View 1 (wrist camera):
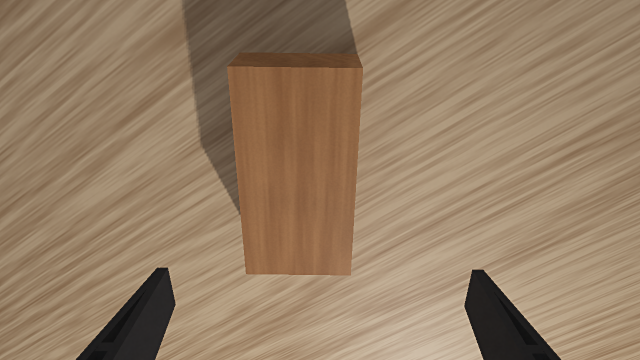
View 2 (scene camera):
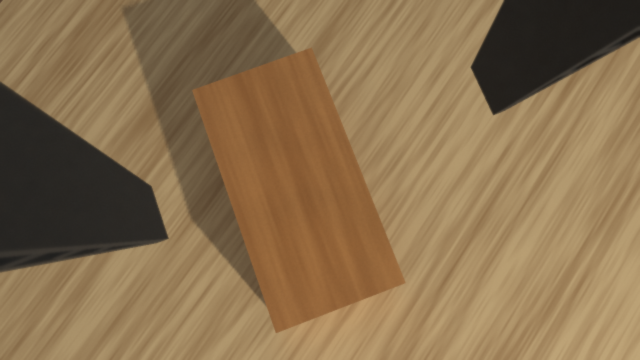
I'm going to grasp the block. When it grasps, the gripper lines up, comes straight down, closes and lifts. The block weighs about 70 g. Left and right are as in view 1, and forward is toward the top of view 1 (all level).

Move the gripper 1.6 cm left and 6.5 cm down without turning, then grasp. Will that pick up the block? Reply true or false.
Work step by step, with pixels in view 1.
Open fingertips: [183, 182] and [384, 183]
Their height above the table: 1.5 cm
Way in: clear.
The fingers overlap it by 1.1 cm from their tips.
Width at the pads: 4.7 cm
Once gripped, the pads press on it head-on.
Weight: about 70 g
Center of mass: [298, 170], 0.5 cm horizontally from the middle of where it's gripped
The pads can hold that.
Answer: true

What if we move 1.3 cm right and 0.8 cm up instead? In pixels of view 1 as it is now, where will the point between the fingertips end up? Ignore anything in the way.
[365, 308]

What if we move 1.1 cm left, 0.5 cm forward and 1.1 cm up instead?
[278, 300]

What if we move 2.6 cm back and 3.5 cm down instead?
[320, 276]

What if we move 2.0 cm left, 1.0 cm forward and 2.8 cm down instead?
[262, 207]
